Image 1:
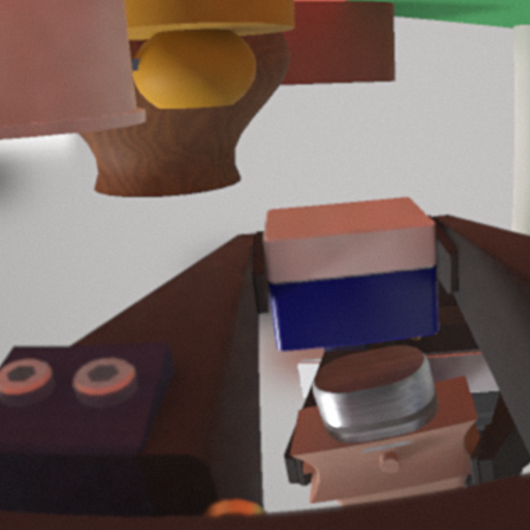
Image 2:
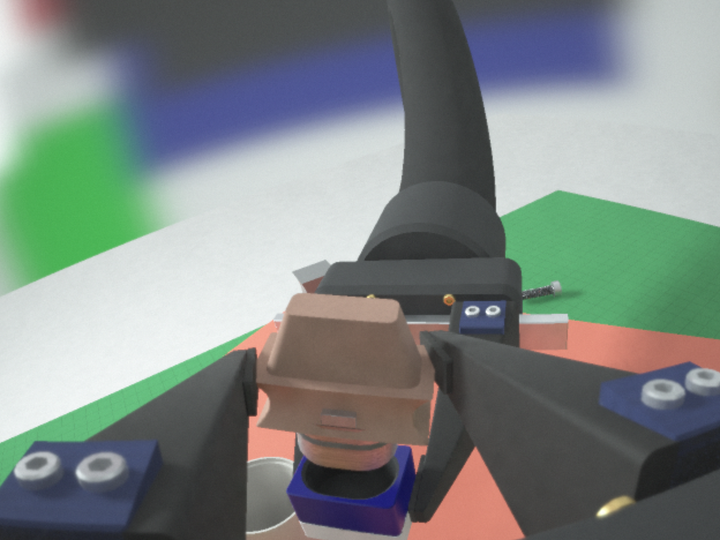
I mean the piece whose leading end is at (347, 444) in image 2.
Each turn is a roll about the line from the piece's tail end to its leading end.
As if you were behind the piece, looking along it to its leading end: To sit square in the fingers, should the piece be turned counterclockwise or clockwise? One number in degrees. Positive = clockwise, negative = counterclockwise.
-17.8
